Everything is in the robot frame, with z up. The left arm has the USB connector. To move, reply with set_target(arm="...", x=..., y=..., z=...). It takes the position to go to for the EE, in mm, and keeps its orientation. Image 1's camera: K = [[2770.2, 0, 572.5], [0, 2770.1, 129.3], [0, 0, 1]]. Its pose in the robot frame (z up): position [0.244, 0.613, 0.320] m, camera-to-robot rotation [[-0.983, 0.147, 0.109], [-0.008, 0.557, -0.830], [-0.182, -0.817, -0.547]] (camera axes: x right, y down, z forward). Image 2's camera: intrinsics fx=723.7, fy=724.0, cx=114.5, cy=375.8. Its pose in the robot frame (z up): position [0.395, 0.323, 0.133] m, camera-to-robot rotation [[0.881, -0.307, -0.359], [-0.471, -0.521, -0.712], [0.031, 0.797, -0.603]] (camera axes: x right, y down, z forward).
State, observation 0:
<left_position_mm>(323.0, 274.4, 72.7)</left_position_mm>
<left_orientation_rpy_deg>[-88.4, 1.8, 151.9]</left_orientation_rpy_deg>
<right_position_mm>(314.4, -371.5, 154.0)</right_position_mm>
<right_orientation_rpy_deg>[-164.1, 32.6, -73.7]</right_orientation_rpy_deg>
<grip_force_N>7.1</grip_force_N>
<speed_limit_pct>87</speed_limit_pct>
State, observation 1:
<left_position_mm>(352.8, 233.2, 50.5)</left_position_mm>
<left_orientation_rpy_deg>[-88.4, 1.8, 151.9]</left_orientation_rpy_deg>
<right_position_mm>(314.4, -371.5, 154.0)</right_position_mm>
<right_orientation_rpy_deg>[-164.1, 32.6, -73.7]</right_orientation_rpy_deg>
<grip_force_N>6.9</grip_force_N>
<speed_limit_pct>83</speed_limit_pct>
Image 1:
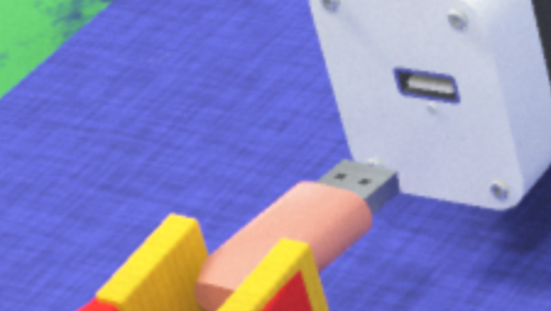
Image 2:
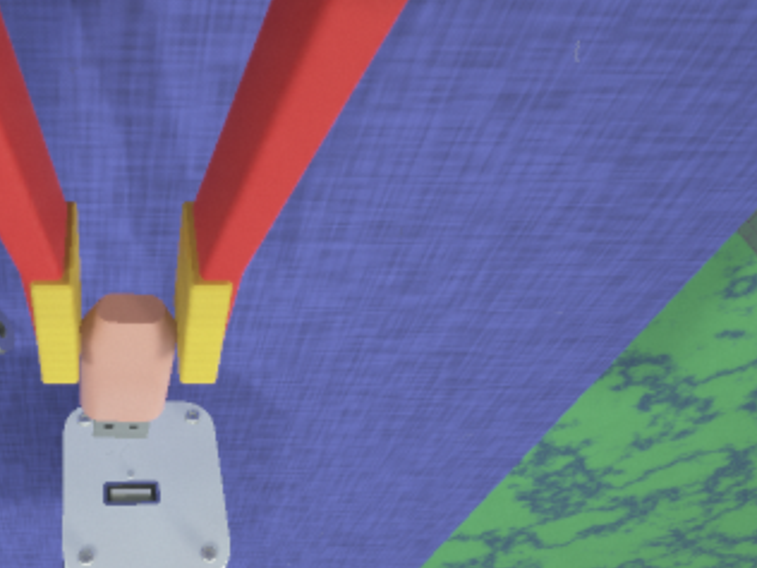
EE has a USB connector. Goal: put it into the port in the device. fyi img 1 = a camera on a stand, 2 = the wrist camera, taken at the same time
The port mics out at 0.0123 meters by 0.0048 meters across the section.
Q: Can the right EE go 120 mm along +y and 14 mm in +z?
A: set_target(arm="right", x=314.4, y=-251.5, z=168.0)

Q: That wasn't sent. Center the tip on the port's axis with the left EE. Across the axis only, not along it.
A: set_target(arm="left", x=355.4, y=231.8, z=53.0)
